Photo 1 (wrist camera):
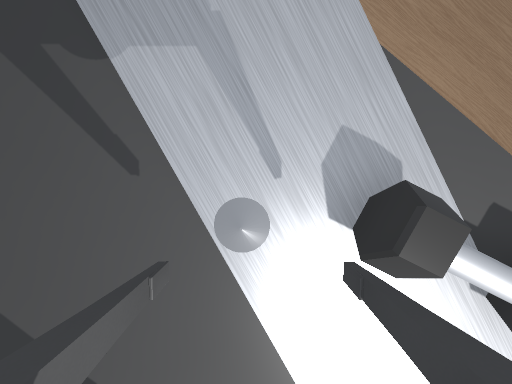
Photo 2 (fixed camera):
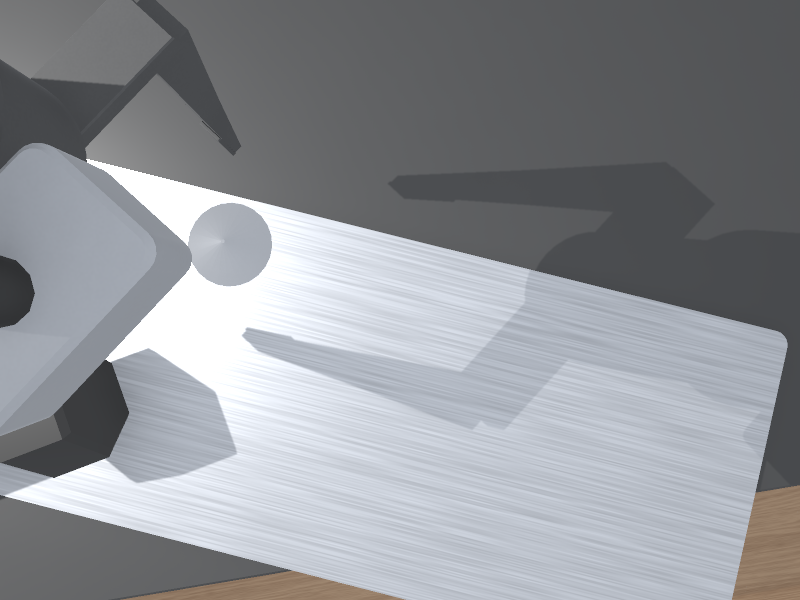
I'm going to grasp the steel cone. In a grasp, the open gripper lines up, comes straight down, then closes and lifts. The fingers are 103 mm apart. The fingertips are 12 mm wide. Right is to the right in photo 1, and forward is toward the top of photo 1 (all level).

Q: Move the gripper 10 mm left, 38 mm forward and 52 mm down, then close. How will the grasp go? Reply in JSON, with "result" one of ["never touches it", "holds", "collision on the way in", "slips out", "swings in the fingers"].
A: {"result": "never touches it"}
